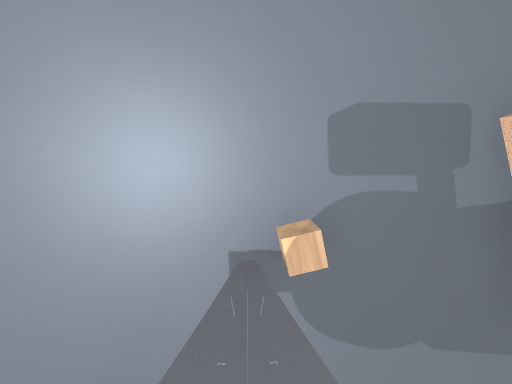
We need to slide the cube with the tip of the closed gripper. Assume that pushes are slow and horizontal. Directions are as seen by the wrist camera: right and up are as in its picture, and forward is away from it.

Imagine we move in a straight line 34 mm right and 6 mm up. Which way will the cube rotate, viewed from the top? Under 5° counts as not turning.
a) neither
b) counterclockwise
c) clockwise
b

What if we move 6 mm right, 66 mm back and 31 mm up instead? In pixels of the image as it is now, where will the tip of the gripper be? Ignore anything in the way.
(260, 225)

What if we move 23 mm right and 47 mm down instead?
(287, 346)
